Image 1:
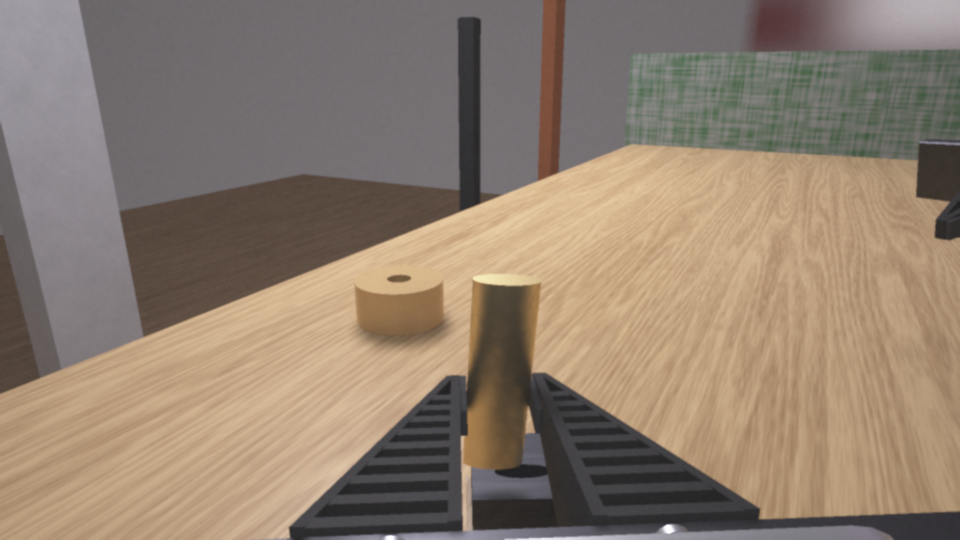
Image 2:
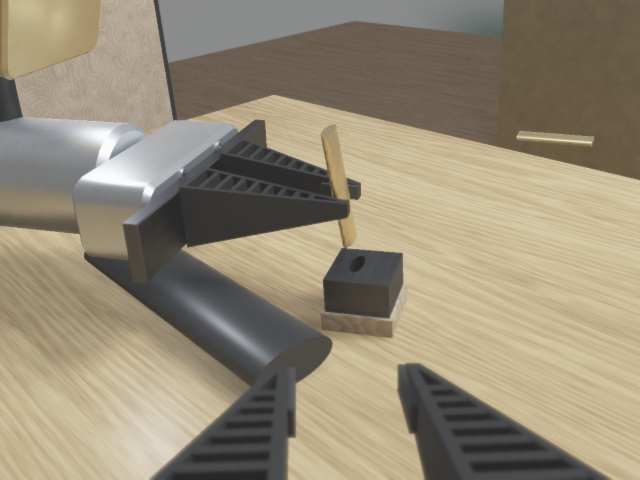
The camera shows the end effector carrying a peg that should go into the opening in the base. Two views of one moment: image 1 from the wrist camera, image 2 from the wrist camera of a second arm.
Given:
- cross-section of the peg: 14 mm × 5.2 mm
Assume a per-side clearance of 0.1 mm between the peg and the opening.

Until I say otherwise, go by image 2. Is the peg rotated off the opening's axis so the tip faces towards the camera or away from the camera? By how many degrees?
Away, 0.9 degrees

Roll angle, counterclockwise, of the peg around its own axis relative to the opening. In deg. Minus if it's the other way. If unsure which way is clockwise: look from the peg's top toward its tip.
0.7

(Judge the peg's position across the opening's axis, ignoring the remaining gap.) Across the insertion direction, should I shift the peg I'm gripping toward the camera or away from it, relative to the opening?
I should shift it toward the camera.

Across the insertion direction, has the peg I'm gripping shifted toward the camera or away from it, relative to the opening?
It has shifted away from the camera.

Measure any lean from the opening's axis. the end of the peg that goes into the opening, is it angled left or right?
right
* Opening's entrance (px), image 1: [523, 471]
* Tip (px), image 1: [492, 461]
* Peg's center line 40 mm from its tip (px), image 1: [504, 312]
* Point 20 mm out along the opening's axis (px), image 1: [525, 399]
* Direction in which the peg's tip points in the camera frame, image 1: [-0.05, 0.91, 0.42]
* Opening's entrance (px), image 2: [357, 263]
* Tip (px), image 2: [349, 239]
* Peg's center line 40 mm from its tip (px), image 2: [332, 149]
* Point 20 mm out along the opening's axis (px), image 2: [355, 219]
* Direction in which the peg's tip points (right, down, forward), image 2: [0.18, 0.87, 0.45]
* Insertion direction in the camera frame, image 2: [0.06, 0.89, 0.45]
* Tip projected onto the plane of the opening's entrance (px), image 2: [350, 254]
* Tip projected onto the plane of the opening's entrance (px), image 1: [492, 485]
